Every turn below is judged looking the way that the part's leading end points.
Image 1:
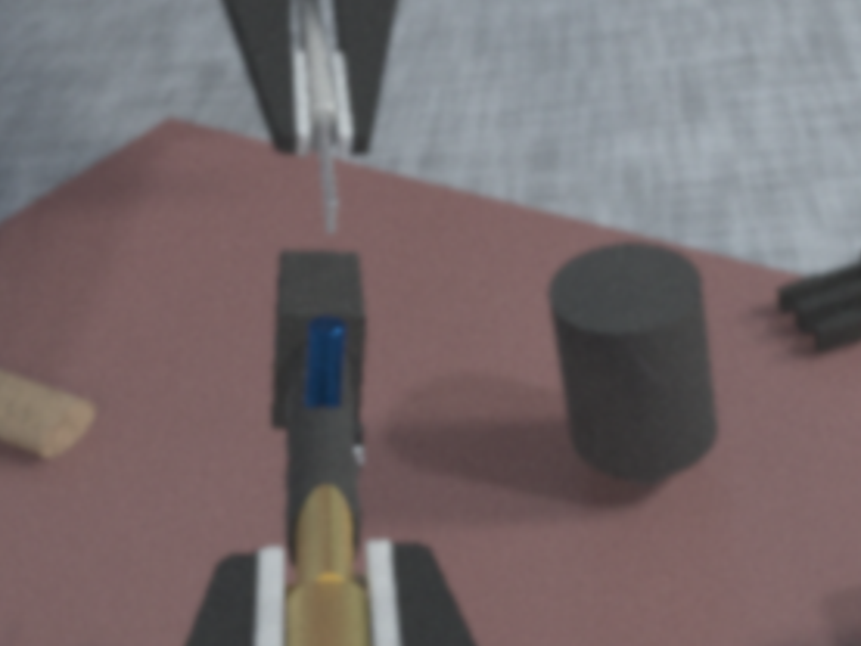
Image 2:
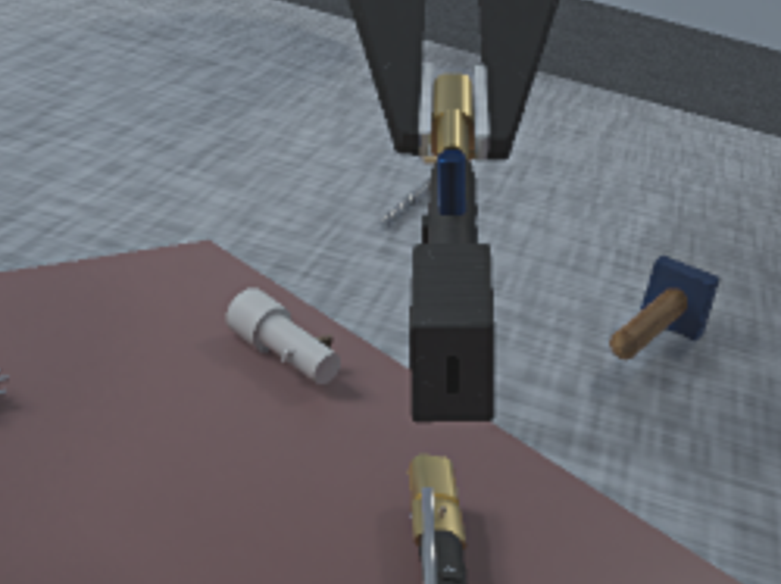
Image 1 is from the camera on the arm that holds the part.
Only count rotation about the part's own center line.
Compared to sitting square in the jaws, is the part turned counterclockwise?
No
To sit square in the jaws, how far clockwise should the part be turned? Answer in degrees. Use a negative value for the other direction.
-5
